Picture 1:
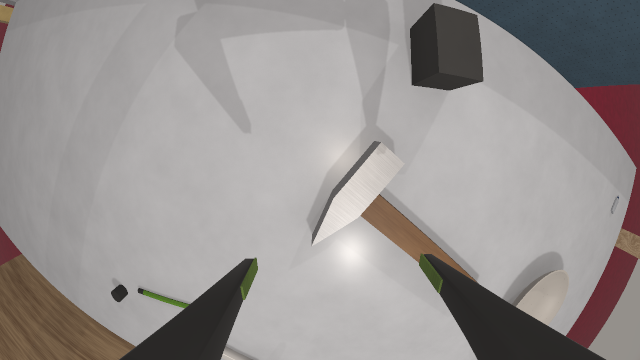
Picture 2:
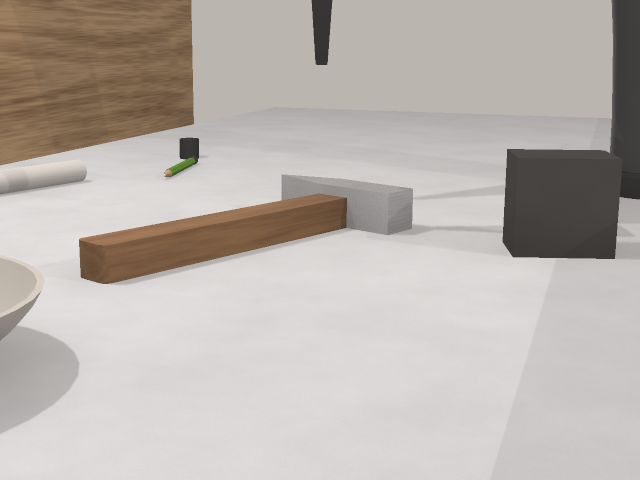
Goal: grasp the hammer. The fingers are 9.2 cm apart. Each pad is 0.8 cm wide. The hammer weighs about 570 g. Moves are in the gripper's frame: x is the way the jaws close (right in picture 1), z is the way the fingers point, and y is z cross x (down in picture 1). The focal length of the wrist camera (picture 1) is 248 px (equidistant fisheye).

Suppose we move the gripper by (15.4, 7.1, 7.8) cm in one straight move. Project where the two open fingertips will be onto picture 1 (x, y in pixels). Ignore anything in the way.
(437, 278) and (504, 265)

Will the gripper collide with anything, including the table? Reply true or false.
false
